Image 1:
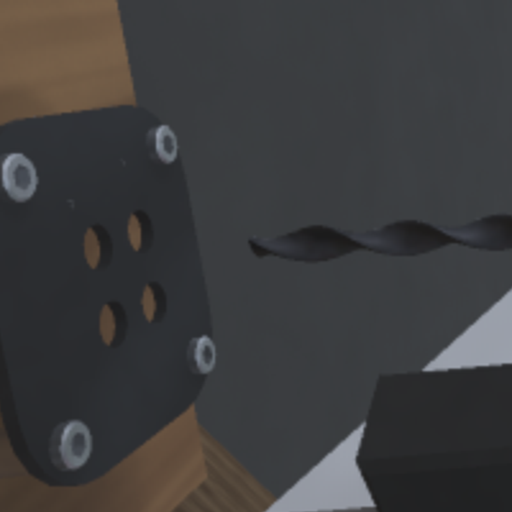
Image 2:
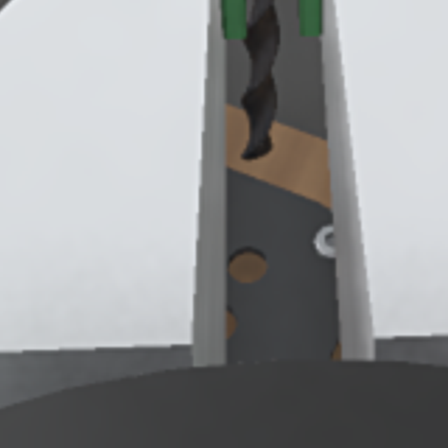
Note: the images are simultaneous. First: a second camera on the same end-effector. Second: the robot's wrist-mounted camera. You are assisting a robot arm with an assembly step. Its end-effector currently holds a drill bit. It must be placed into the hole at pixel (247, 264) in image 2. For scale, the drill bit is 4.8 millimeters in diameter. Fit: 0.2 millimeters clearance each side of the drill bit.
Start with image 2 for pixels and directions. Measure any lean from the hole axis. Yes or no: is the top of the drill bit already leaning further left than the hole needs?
no

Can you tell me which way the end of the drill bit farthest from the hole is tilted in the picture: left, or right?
Right

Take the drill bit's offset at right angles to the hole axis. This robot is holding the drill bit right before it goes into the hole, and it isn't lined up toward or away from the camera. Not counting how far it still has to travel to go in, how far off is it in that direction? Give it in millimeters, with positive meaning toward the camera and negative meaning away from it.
-11.1 mm

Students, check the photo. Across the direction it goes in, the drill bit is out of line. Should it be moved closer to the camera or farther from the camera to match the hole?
Closer

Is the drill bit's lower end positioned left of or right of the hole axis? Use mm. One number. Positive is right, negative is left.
+2.0
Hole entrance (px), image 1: (154,302)
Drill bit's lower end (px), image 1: (256,247)
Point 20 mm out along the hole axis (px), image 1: (318,285)
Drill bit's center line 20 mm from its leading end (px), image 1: (409,237)
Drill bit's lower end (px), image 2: (257,151)
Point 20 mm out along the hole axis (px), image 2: (241,165)
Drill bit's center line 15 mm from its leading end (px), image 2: (259,75)
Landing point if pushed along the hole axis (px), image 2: (258,191)
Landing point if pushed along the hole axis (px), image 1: (192,254)

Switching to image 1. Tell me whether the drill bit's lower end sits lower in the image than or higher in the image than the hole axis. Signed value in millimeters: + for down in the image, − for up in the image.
-5.5

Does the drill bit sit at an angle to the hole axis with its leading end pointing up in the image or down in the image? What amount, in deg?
3° up
